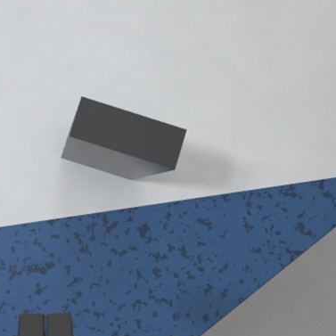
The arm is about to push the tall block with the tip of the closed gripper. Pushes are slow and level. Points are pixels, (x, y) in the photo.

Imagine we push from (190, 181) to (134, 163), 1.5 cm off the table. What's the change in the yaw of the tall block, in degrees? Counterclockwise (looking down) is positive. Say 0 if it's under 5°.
0
